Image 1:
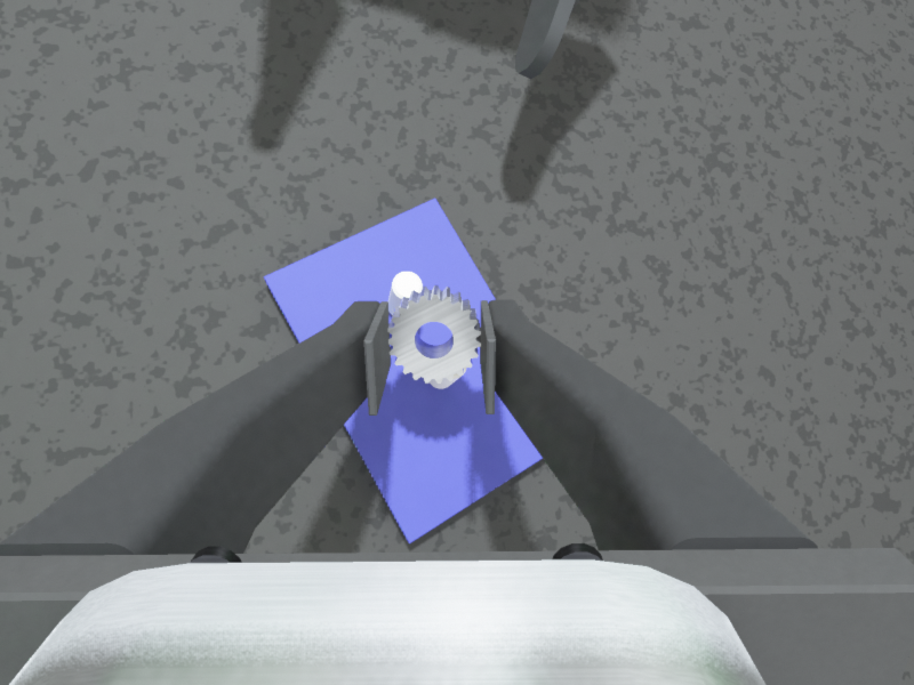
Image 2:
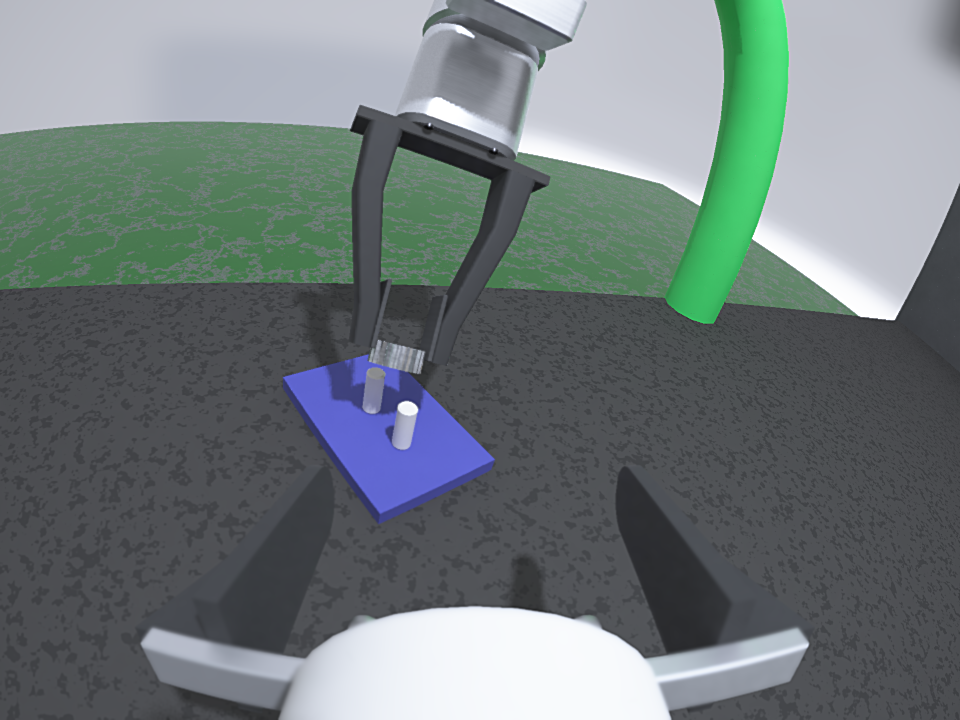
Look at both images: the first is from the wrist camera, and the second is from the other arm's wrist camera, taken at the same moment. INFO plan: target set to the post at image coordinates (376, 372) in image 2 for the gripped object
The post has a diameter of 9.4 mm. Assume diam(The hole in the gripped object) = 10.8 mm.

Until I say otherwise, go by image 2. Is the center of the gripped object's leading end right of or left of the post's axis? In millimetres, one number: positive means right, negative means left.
8.0
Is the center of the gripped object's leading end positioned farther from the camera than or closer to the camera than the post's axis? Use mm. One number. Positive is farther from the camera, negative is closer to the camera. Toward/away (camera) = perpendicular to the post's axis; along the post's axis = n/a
-7.5
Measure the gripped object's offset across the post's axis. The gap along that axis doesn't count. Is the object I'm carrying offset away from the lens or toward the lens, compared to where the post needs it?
It's offset toward the lens.
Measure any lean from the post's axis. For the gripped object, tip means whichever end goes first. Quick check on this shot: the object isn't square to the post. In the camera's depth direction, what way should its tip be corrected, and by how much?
Away from the camera, 34°
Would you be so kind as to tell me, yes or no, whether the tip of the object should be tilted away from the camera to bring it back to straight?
Yes
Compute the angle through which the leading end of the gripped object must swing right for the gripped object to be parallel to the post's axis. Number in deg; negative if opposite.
5
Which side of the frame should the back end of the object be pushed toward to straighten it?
Left
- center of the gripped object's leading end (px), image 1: (435, 327)
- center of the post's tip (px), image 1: (452, 363)
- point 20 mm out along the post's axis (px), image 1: (465, 350)
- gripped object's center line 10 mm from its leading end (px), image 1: (434, 339)
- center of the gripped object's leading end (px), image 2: (393, 367)
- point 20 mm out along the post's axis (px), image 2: (381, 338)
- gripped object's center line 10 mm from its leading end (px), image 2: (398, 346)
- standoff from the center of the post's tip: 10.3 mm
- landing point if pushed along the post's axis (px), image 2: (390, 383)
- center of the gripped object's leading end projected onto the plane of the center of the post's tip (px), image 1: (430, 335)
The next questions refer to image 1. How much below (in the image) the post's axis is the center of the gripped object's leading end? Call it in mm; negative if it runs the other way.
-8.4
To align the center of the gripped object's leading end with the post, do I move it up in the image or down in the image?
down
